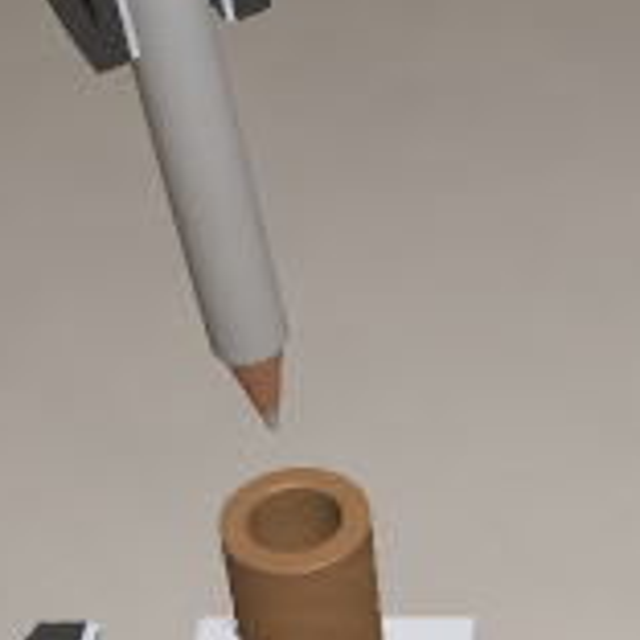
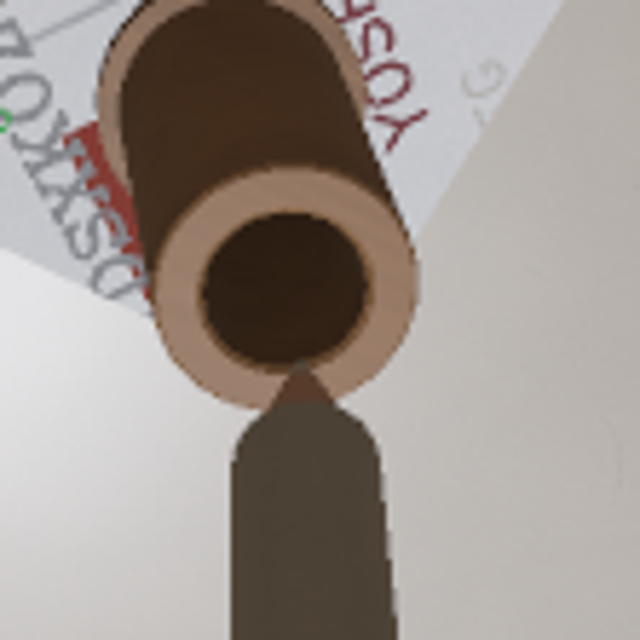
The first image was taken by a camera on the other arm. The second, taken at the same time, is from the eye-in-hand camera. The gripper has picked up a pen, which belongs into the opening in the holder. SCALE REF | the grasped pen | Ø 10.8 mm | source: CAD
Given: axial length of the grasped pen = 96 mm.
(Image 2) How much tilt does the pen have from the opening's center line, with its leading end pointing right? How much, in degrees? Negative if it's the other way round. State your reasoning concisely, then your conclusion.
Leading end at (301, 366)
30 mm back along its center line: (310, 557)
If it were straight, that would be at (355, 554)
The difference has a component of 43.7 px left
At about 14.79 px/mm, that's 43.7 / 14.79 = 3.0 mm
Its back end leans asin(3.0 / 30) = 6° that way, so its leading end points right
=> 6
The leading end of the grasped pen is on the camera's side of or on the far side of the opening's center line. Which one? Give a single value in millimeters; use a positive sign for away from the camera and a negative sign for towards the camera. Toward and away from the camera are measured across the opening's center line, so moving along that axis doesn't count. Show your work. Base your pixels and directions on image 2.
Image 2: leading end at (301, 366), opening at (286, 292)
Image 1: leading end at (274, 429), opening at (294, 516)
Let g be the gap along the axis, d the offset away from image 2's camera, and s the offset to the right in image 2
s ≈ -0.5 mm
In image 2 it looks 5.8 mm out along the axis: 0.41 g + 0.91 d = 5.8
In image 1 it looks 12.5 mm out along the axis: 0.73 g - 0.57 d + 0.38 s = 12.5
Solving: g = 16.5 mm, d = -1.1 mm
=> -1.1
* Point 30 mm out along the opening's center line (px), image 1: (271, 355)
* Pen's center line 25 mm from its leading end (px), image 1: (237, 291)
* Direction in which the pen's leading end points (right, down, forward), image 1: [0.11, 0.69, 0.71]
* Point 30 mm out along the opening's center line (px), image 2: (334, 456)
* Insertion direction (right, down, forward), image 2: [-0.10, -0.50, 0.86]
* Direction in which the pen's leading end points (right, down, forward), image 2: [0.00, -0.51, 0.86]
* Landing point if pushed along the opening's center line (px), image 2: (276, 282)
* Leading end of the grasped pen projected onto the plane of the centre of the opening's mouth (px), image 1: (286, 514)
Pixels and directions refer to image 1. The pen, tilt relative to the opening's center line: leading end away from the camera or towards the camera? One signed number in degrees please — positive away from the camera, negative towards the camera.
2
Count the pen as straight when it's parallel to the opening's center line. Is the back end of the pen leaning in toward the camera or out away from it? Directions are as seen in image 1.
toward
